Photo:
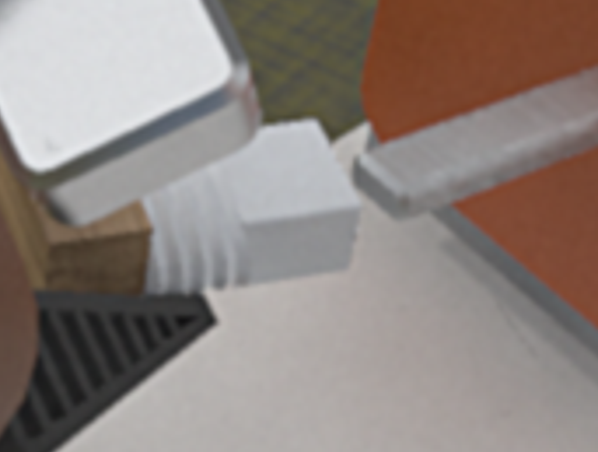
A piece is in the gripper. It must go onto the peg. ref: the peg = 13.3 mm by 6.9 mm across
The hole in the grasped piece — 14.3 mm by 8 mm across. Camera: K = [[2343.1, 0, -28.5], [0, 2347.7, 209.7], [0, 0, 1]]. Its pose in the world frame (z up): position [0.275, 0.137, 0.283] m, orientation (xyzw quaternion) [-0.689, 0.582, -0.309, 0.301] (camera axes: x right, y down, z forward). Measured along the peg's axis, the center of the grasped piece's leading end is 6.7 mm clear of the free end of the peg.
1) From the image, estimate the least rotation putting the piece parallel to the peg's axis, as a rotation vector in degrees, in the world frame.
[2, 2, 18]
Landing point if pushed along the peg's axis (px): [366, 181]
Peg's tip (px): [374, 189]
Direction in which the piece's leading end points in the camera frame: [0.97, -0.14, 0.21]
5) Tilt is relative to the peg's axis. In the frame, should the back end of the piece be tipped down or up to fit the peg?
down
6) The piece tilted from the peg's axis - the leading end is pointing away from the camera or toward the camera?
Toward
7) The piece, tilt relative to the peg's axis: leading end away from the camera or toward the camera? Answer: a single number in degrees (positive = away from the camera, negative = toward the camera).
-14
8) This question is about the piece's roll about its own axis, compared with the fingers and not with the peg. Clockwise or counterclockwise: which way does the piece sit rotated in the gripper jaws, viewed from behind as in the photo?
Counterclockwise
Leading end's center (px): [332, 194]
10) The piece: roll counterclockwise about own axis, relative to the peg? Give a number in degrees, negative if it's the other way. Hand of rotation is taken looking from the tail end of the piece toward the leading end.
-4
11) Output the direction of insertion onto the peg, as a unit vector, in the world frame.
[0.64, -0.76, 0.00]
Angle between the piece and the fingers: 52 degrees
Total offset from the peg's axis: 2.0 mm
